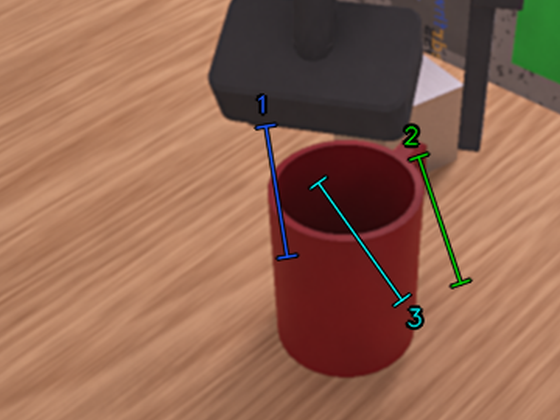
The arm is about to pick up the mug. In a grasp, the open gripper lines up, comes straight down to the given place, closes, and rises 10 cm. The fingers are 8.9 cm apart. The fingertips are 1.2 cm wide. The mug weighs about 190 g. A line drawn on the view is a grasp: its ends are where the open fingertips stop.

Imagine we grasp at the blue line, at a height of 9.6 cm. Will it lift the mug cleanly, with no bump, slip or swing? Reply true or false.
false
